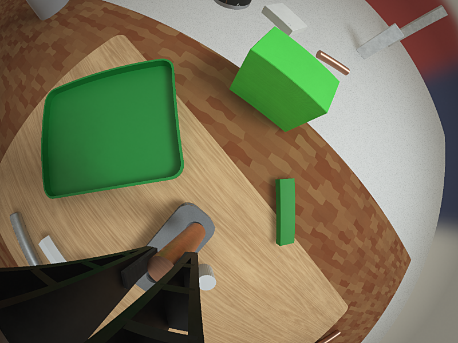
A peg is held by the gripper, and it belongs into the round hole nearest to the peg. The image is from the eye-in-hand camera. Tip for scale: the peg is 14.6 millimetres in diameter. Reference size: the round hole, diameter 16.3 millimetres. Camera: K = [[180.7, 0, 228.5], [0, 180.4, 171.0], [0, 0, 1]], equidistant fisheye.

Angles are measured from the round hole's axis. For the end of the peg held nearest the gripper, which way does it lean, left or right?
left
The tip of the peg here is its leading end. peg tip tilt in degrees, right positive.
17
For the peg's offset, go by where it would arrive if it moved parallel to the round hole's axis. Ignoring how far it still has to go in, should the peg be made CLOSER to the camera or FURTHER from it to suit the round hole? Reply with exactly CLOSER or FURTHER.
FURTHER
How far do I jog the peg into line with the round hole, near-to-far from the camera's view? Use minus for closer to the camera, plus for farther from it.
+5.8 mm
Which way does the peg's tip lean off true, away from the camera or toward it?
Away
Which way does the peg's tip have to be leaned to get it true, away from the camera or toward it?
Toward
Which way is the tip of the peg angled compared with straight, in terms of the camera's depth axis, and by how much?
Away from the camera, 2°
